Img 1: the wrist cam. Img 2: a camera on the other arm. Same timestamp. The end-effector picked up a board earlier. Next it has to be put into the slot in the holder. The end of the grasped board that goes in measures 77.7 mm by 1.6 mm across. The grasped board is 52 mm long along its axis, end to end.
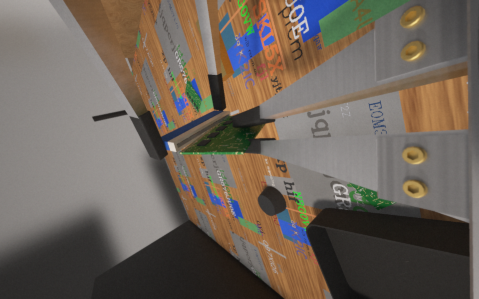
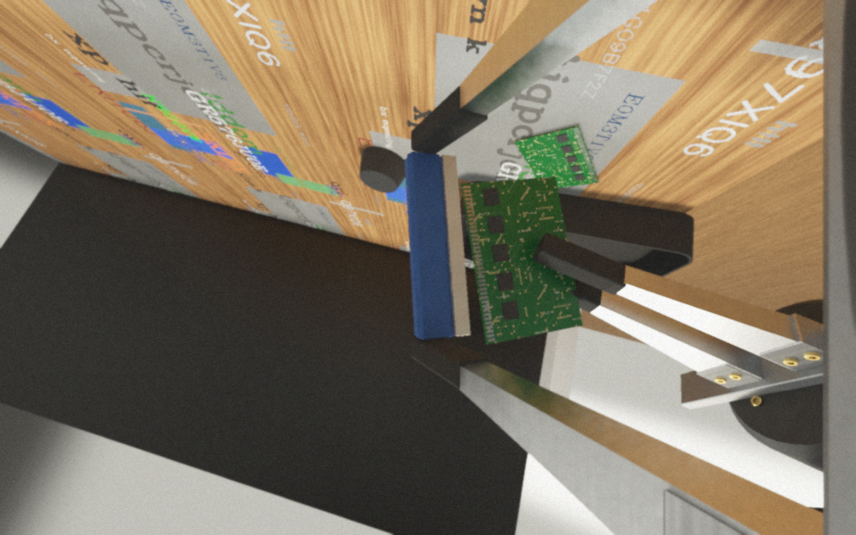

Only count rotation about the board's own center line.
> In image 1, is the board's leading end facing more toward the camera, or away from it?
Away

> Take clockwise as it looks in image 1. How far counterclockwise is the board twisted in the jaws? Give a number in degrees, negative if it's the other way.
27

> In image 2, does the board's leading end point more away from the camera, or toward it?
Toward

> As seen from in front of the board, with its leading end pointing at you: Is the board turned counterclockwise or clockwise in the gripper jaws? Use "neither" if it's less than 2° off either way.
Clockwise

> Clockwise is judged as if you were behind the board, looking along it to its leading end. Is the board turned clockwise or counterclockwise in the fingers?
Counterclockwise
